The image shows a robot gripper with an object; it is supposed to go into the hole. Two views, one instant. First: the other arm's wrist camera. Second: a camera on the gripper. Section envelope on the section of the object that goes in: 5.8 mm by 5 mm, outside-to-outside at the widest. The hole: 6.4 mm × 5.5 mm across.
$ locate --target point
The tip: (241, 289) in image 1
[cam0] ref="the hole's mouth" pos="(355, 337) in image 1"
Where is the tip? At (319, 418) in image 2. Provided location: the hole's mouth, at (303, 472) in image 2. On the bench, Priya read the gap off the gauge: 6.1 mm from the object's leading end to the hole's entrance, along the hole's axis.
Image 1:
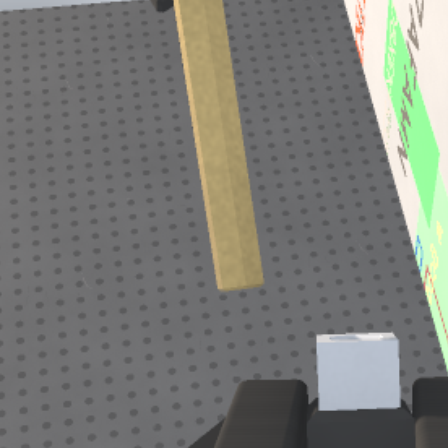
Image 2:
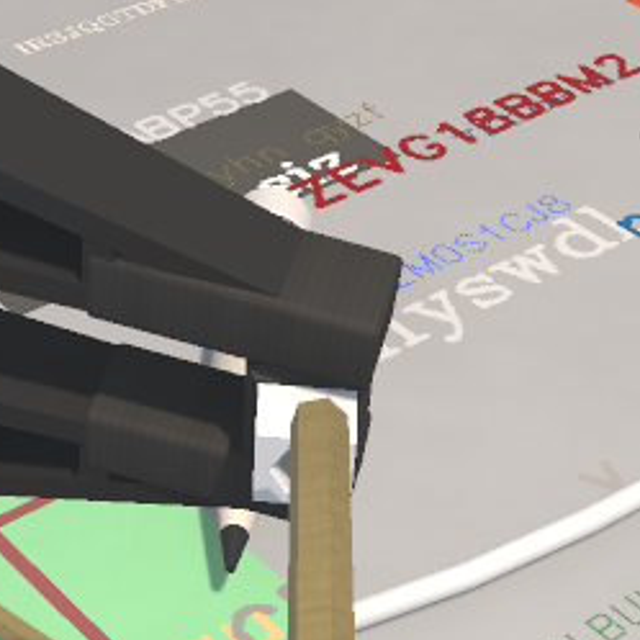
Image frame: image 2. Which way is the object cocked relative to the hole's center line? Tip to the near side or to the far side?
Far side
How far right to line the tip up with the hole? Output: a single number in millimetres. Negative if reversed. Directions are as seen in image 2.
-1.3
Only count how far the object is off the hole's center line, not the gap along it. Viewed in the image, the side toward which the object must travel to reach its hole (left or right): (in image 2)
Left
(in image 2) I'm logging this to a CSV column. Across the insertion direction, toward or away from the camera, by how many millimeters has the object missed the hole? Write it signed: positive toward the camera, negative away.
13.3
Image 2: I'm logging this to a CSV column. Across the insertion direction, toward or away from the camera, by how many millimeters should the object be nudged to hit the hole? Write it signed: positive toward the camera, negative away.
-13.3
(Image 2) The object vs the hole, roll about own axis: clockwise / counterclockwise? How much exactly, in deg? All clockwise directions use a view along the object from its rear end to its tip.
Counterclockwise, 17 deg
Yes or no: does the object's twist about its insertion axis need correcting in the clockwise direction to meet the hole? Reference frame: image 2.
Yes
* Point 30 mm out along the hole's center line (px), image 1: (346, 76)
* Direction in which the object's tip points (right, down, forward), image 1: [0.13, 0.98, 0.15]
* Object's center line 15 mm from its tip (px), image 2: (320, 521)
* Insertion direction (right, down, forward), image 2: [-0.03, -0.80, 0.60]
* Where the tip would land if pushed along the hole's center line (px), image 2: (320, 375)
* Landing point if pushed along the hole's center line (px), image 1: (244, 340)
